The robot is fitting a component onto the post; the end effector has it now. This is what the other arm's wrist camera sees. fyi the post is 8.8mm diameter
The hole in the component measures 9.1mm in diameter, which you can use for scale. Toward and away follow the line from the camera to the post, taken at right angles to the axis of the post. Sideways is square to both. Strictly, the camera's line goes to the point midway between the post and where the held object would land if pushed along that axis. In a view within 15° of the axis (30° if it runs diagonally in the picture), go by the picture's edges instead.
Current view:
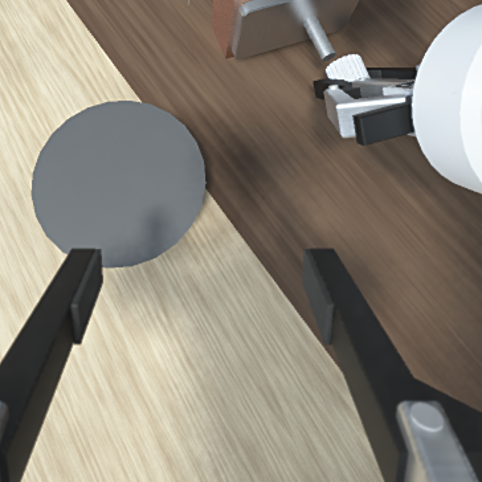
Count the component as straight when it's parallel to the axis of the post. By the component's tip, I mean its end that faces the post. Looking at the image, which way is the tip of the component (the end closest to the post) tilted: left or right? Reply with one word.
right
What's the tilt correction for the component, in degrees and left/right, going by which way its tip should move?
3.8° left
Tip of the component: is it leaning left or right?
Right.
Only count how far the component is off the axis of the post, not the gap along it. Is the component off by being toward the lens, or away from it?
Away from the lens, 3.1 mm.
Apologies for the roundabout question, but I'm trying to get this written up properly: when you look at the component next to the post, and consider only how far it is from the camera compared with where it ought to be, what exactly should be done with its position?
Move it closer to the camera
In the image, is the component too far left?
No
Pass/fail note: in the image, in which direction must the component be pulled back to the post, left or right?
Left
